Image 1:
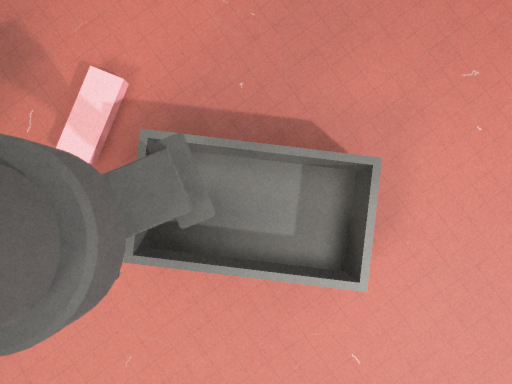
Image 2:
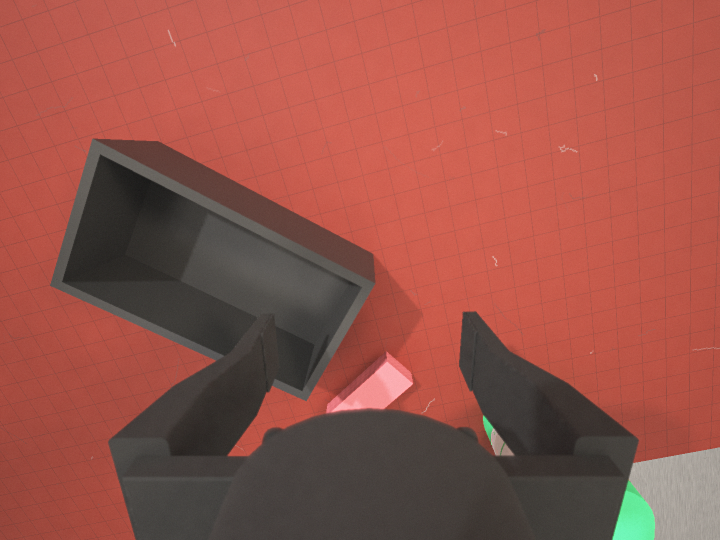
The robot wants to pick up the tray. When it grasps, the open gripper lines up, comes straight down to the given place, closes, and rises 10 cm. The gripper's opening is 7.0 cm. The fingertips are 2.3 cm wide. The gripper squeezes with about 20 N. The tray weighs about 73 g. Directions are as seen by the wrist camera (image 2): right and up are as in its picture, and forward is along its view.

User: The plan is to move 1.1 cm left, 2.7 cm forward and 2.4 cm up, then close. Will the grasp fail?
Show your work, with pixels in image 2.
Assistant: Open fingertips: (266, 277) and (420, 275)
Their height above the table: 2.7 cm
Way in: clear.
The fingers overlap it by 1.8 cm from their tips.
Width at the pads: 2.2 cm
Once gripped, the pads press on it about 20° from head-on.
Weight: about 73 g
Center of mass: (234, 264), 5.8 cm horizontally from the middle of where it's gripped
The pads can hold that.
Answer: No

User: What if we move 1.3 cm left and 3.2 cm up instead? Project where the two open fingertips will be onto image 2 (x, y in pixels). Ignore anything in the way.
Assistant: (244, 256) and (427, 254)

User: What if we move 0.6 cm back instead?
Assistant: (273, 344) and (465, 342)
